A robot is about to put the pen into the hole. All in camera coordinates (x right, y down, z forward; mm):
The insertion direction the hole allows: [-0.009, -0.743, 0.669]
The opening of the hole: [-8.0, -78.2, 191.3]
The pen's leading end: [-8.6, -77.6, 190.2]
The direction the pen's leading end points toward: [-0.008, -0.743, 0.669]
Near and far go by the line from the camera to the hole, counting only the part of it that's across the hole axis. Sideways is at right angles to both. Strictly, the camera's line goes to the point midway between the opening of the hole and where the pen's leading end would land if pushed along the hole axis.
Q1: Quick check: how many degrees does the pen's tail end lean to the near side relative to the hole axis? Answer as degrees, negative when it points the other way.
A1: 0.0
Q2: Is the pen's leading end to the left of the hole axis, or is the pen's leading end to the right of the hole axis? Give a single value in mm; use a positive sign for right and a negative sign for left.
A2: -0.6
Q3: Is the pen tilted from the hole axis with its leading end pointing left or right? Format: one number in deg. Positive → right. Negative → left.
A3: 0.1
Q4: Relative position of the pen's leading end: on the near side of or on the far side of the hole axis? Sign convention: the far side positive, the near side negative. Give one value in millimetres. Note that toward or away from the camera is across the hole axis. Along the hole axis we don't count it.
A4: -0.4
